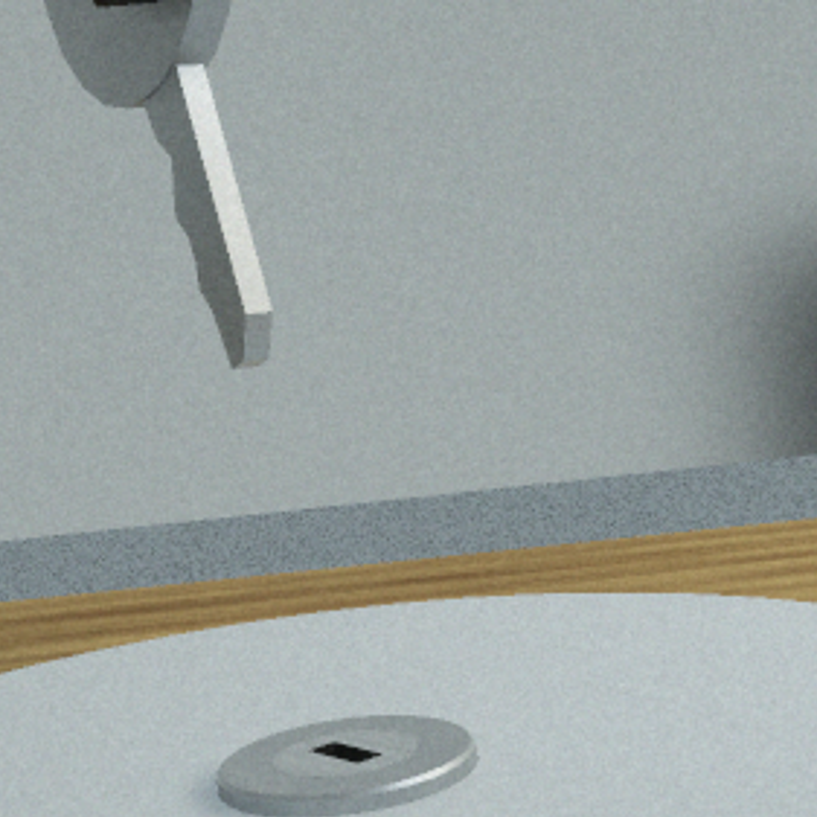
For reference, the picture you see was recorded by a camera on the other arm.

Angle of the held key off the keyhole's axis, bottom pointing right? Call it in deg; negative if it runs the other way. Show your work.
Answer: Bottom at (250, 364)
20 mm back along its center line: (180, 115)
If it were straight, that would be at (210, 93)
The difference has a component of 33.8 px left
At about 13.02 px/mm, that's 33.8 / 13.02 = 2.6 mm
Its back end leans asin(2.6 / 20) = 7° that way, so its bottom points right
Final answer: 7
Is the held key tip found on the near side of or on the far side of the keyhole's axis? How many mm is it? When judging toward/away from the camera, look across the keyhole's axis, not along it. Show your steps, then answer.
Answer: Bottom at (250, 364), keyhole at (345, 753)
Gap along the axis ≈ 33.1 mm
Pushed straight in, it lands at (309, 761)
Its miss has a component of 2.9 px to the near side
Scale that way ≈ 3.4 px/mm
Offset = 2.9 / 3.4 = 0.9 mm
Final answer: Near side, 0.9 mm
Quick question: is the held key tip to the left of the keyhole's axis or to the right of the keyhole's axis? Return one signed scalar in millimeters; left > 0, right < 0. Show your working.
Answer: Bottom at (250, 364), keyhole at (345, 753)
Gap along the axis ≈ 33.1 mm
Pushed straight in, it lands at (309, 761)
Its miss has a component of 36.2 px left
Scale that way ≈ 11.71 px/mm
Offset = 36.2 / 11.71 = 3.1 mm
Final answer: 3.1
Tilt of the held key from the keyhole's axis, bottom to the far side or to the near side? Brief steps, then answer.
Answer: If it were straight, the held key would be seen about 85° from end-on
It's seen about 103° from end-on
Its back end leans 103 - 85 = 18° to the far side, so its bottom points to the near side
Final answer: Near side
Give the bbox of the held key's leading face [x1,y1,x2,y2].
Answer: [232, 358, 269, 369]
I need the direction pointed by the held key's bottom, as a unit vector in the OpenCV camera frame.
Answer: [0.27, 0.96, 0.05]
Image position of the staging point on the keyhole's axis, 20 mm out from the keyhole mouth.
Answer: (312, 521)
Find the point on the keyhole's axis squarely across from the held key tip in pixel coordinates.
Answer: (289, 358)
